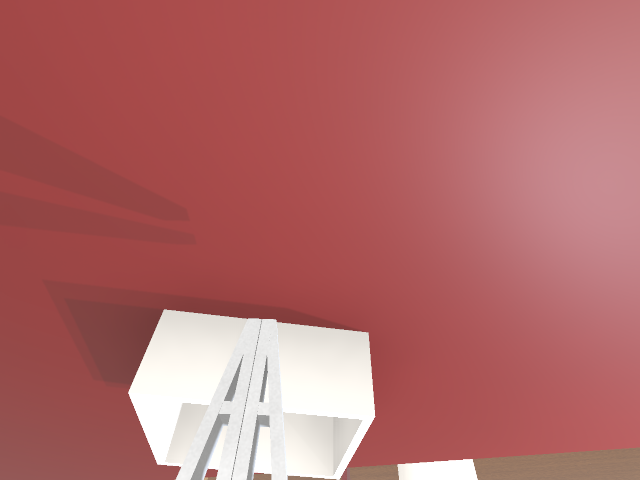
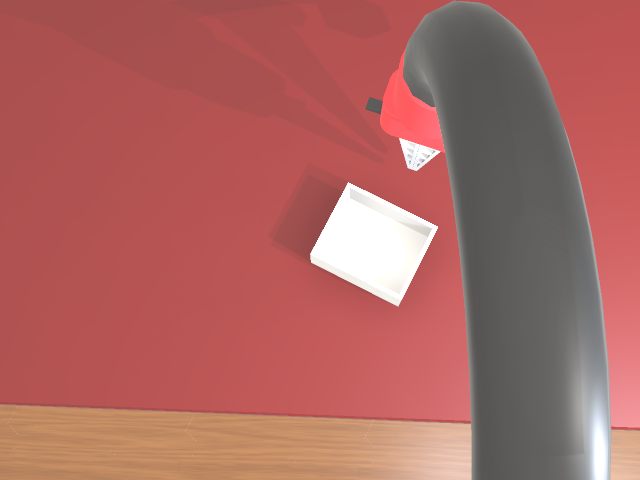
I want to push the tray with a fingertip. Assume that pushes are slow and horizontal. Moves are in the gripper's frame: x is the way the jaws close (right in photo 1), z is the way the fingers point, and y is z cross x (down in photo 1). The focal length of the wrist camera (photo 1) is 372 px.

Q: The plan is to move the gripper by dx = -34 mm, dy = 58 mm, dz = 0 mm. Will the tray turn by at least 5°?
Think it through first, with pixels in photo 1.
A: The push goes from (262, 323) to (196, 403).
In photo 1, it goes mostly down.
The center of mass is at (260, 391). Projected to the push's height, it's at (254, 428).
The push's line passes left of the center of mass.
Pushing down, left of the center of mass, turns it counterclockwise.
Answer: Yes.

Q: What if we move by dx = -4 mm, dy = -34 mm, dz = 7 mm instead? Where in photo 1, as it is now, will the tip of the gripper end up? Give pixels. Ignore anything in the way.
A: (238, 230)

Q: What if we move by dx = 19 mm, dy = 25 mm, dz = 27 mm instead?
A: (323, 307)

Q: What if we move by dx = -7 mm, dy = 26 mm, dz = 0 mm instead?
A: (250, 366)
